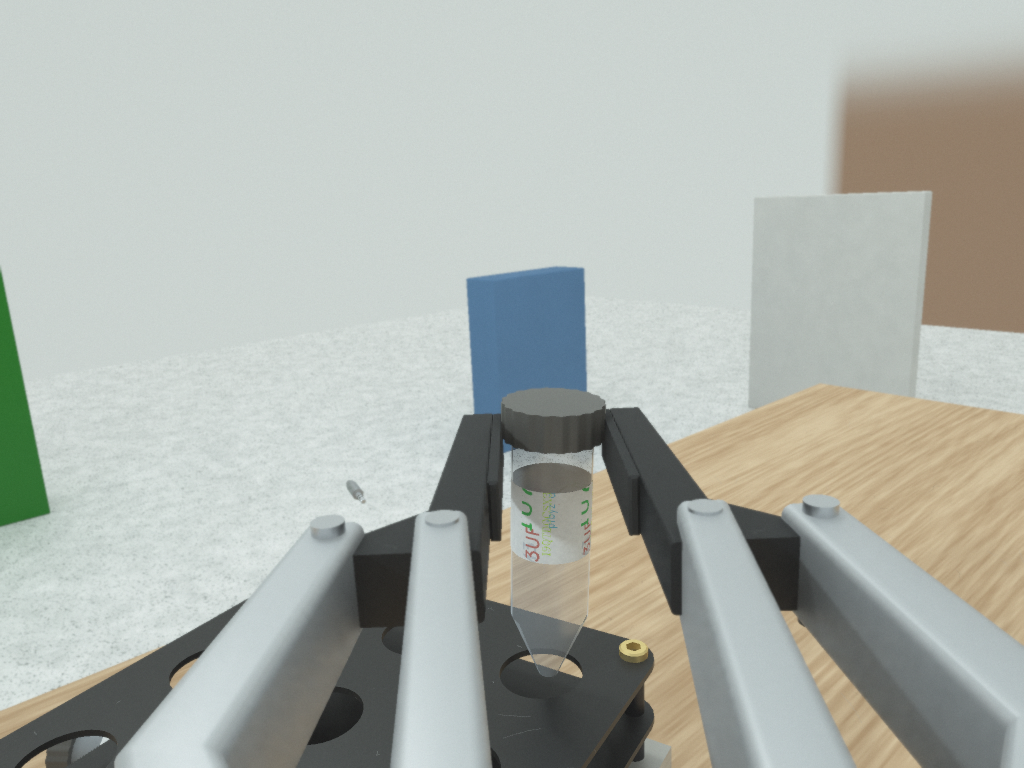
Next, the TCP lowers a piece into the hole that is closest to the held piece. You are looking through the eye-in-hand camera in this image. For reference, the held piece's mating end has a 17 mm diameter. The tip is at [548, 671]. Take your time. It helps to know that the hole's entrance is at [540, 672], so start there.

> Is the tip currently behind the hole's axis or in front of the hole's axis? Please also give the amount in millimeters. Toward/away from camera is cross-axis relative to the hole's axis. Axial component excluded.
in front, 4.6 mm

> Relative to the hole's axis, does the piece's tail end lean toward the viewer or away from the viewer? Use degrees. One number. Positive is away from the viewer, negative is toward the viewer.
-1

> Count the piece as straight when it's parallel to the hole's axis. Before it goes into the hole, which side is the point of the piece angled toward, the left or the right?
It's angled toward the left.

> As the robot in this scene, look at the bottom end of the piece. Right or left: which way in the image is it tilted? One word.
left
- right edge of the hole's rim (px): [582, 670]
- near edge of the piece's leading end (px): [548, 677]
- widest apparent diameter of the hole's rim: 83 px
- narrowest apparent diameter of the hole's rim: 50 px
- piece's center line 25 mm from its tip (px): [550, 569]
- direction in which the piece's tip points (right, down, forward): [0.00, 0.97, 0.26]
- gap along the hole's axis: 3.3 mm
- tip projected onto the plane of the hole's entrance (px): [548, 684]
